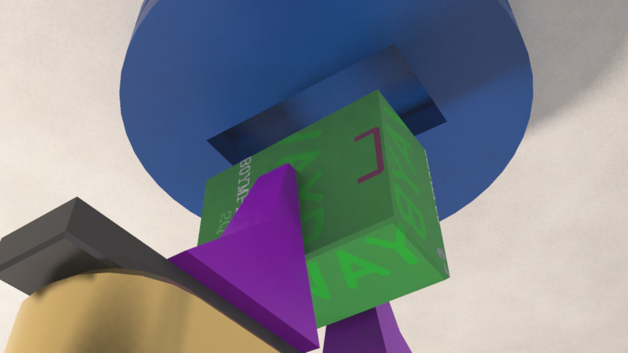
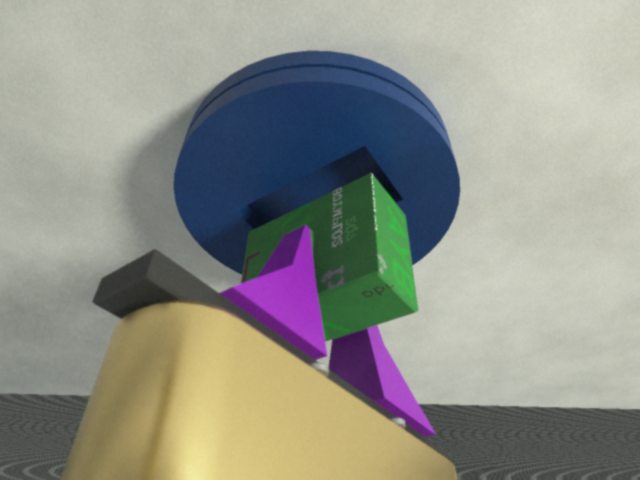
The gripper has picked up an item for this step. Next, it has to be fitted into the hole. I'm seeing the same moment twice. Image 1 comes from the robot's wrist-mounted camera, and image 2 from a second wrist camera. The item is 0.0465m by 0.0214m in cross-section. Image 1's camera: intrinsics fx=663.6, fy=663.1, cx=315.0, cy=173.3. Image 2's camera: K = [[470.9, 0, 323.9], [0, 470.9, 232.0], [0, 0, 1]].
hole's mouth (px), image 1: (325, 131)
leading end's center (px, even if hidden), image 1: (314, 163)
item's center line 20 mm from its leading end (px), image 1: (315, 229)
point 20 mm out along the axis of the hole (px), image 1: (326, 193)
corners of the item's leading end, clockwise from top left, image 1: (211, 178), (376, 90), (421, 148), (263, 223)
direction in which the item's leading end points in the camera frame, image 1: [-0.01, -0.71, 0.71]
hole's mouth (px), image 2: (317, 205)
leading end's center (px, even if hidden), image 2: (325, 222)
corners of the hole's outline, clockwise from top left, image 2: (234, 211), (364, 145), (403, 199), (280, 253)
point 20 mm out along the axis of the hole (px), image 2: (316, 250)
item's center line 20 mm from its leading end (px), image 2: (324, 272)
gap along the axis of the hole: 0.009 m
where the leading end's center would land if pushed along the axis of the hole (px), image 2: (325, 202)
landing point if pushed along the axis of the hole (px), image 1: (314, 135)
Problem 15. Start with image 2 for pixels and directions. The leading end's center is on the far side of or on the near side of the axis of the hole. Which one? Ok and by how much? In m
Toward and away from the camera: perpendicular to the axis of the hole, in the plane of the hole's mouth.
near side, 0.002 m
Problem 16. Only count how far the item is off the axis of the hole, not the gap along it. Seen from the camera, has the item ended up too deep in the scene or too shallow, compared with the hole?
Too shallow
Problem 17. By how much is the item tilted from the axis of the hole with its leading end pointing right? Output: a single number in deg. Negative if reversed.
0.5
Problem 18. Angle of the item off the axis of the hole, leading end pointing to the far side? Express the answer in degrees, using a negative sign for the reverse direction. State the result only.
-1.2
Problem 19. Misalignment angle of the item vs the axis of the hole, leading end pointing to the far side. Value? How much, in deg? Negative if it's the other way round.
-1.2
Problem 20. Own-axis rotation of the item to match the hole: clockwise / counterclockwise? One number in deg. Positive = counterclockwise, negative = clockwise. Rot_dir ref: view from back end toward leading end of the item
-1.5
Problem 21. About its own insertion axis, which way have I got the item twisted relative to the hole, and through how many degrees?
Counterclockwise, through 1.5 degrees.
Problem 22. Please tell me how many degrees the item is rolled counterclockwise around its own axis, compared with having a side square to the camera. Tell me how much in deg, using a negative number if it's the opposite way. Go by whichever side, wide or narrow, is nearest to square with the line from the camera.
35.0
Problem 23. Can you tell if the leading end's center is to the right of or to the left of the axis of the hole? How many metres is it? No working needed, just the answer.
right, 0.003 m
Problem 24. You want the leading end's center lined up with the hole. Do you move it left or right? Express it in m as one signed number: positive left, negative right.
0.003
